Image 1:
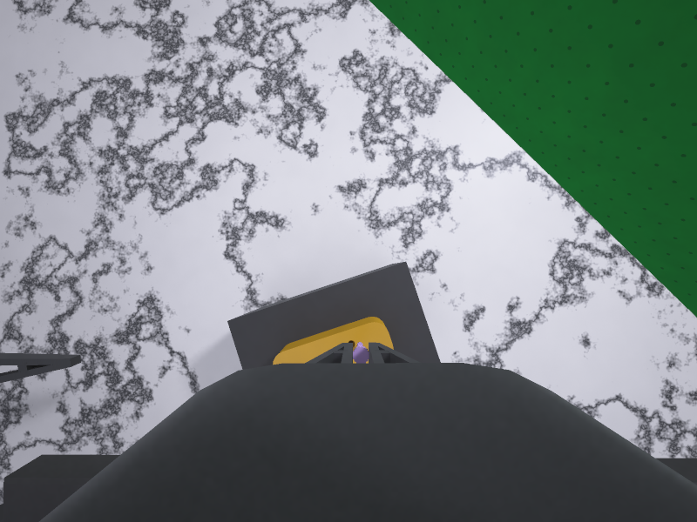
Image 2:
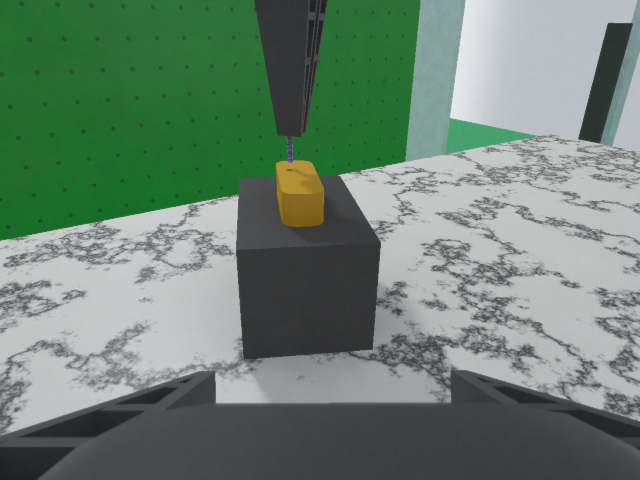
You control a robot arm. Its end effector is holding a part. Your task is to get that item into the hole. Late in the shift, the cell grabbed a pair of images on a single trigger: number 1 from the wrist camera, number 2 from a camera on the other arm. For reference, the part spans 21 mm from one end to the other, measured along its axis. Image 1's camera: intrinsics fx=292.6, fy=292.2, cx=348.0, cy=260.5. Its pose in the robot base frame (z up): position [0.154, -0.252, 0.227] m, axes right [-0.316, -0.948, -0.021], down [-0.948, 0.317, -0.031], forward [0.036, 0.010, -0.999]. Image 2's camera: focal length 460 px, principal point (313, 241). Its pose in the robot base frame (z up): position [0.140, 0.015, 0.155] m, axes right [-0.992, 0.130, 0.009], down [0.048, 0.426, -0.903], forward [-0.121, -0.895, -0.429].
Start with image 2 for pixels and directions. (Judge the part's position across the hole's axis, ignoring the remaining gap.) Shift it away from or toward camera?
Toward
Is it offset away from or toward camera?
Away
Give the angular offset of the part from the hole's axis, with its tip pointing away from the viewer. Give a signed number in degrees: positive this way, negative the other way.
-1
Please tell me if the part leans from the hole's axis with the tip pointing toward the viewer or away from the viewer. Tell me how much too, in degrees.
toward, 1°
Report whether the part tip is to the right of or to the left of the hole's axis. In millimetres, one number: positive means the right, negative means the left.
0.4
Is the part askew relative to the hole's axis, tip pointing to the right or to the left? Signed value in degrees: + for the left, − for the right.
-3
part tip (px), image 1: (359, 344)
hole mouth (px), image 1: (351, 344)
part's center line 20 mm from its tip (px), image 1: (360, 354)
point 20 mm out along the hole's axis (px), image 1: (350, 356)
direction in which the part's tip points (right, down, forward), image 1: [0.02, 0.08, 1.00]
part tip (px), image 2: (290, 162)
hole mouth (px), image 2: (290, 170)
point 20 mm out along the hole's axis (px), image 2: (289, 134)
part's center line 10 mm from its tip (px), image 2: (289, 145)
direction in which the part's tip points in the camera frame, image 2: [0.04, 0.91, 0.42]
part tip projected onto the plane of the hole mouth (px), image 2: (290, 167)
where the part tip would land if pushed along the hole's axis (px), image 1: (359, 343)
